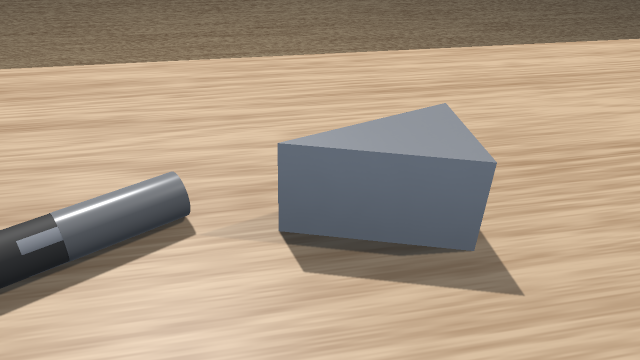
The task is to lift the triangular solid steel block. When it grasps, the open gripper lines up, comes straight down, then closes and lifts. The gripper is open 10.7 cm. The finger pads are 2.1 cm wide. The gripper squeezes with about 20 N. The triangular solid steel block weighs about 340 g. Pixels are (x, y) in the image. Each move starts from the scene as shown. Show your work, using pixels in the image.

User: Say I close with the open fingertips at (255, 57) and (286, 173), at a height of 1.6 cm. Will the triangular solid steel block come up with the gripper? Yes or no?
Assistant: Way in: a finger hits the triangular solid steel block at (321, 134).
Answer: No

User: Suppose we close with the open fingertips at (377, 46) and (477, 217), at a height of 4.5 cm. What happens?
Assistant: Way in: clear.
Between the pads: nothing. They close 1.0 cm short of it.
Answer: The fingers miss it, and close on air.

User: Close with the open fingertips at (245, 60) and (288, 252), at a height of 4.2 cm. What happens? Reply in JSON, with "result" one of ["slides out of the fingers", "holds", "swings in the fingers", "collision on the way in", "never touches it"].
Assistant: Way in: clear.
Between the pads: nothing. They close 0.7 cm short of it.
Answer: {"result": "never touches it"}
